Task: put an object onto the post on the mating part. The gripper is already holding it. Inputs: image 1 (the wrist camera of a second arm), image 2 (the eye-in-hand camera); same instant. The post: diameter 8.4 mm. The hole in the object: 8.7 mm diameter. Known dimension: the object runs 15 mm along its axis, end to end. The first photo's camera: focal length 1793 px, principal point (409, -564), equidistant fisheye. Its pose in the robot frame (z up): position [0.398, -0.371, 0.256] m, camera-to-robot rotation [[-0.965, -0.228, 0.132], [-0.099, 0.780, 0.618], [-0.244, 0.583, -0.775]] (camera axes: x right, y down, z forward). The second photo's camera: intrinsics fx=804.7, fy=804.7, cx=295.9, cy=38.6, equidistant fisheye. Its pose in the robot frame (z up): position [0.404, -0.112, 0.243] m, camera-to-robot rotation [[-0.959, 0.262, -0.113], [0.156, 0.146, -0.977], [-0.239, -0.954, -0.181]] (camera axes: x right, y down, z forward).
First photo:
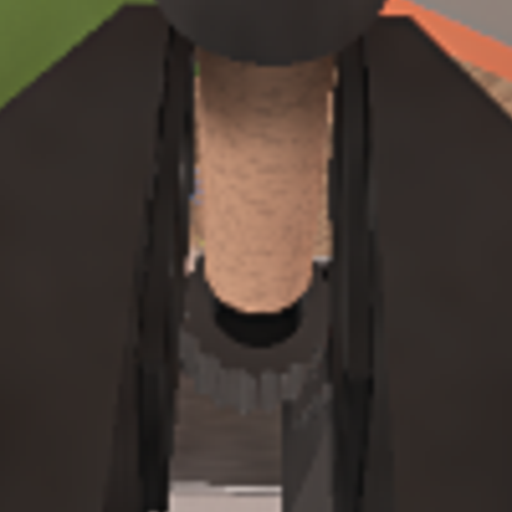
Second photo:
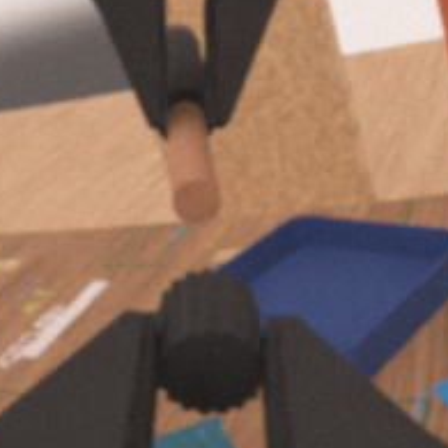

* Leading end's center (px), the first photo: (257, 303)
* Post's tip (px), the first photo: (258, 263)
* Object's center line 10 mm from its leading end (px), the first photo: (251, 332)
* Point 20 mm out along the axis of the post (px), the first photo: (255, 344)
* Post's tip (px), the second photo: (196, 202)
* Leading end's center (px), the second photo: (208, 310)
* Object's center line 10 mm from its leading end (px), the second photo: (210, 352)
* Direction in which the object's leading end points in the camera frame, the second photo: [-0.12, -0.26, 0.96]
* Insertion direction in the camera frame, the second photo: [-0.17, -0.21, 0.96]
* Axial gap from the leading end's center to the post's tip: 25 mm
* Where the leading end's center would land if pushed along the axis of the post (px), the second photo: (197, 234)
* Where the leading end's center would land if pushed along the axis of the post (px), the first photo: (261, 195)
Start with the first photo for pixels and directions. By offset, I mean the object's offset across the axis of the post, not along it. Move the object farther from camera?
No
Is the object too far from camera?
Yes
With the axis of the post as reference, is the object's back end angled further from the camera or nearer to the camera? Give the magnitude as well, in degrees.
Further, 3 deg
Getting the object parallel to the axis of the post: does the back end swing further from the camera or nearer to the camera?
Nearer
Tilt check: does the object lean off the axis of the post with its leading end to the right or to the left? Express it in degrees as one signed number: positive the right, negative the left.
3
